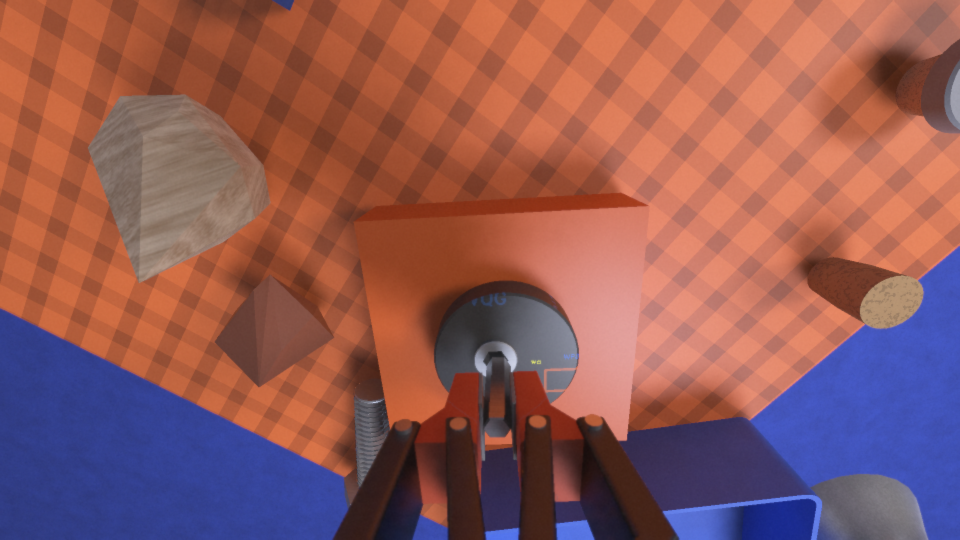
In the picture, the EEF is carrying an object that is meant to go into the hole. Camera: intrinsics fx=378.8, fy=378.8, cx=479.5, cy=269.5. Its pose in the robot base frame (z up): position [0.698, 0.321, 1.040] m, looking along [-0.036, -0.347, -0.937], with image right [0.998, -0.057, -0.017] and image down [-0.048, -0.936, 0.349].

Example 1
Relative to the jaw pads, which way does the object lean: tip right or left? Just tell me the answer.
Right

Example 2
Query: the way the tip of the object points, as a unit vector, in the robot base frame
[0.05, 0.03, -1.00]

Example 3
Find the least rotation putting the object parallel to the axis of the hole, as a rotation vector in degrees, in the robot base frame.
[-1, 3, 0]

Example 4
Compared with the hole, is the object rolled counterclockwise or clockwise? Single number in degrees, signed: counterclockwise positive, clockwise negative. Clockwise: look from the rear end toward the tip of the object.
-0.6

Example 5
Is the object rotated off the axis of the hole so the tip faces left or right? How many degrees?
Right, 2.7 degrees

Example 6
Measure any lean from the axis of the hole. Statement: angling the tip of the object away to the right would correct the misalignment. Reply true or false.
false

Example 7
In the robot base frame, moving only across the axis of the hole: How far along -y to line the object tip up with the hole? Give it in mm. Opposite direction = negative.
0

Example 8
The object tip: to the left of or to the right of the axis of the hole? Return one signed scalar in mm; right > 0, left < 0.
+1

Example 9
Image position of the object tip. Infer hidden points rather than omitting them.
(498, 365)

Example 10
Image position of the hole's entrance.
(495, 360)

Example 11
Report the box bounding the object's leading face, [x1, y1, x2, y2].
[488, 357, 508, 372]

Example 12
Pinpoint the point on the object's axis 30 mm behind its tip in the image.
(497, 421)

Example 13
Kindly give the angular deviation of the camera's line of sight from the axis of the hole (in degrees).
33.9 degrees

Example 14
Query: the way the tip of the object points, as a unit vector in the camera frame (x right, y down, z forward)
[0.06, -0.37, 0.93]

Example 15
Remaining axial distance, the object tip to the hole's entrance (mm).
3 mm

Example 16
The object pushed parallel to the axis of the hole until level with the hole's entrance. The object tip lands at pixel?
(498, 360)

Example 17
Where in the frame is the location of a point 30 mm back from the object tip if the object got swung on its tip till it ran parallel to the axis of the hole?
(501, 419)

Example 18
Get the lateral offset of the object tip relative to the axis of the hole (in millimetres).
1 mm
